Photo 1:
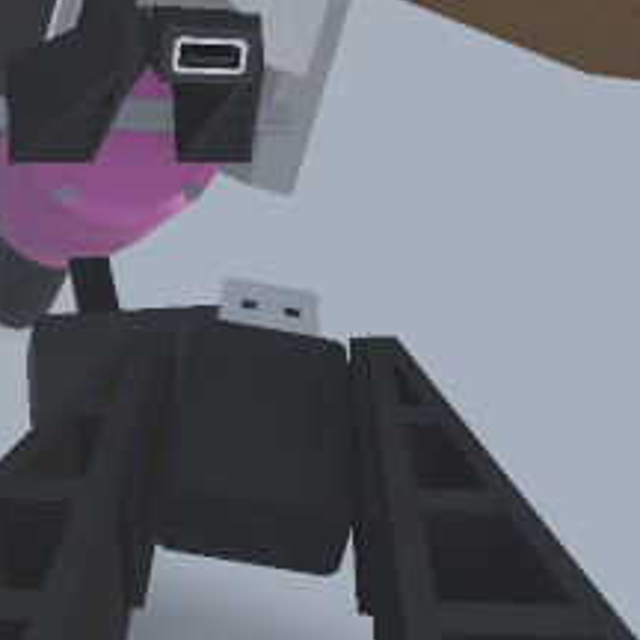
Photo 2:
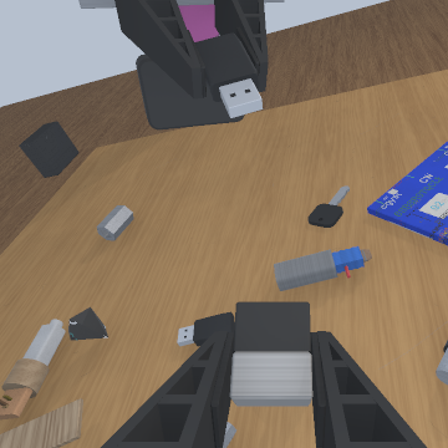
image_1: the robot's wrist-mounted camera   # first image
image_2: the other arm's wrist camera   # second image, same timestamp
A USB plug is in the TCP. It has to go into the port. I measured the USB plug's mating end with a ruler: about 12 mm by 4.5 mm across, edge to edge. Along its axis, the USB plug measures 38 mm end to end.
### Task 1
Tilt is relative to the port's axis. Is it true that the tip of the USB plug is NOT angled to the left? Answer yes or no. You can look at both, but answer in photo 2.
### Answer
yes
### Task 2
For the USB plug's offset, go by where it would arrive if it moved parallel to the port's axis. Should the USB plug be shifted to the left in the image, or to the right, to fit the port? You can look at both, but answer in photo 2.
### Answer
It should be shifted to the right.
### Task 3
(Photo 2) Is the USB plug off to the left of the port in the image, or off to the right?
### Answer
It's off to the left.
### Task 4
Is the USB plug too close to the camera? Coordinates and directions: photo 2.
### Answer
Yes.
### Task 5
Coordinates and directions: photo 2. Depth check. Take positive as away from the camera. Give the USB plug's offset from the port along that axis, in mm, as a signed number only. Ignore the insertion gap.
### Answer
-7
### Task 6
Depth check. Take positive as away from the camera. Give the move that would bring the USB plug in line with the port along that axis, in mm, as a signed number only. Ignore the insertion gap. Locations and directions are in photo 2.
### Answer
+7
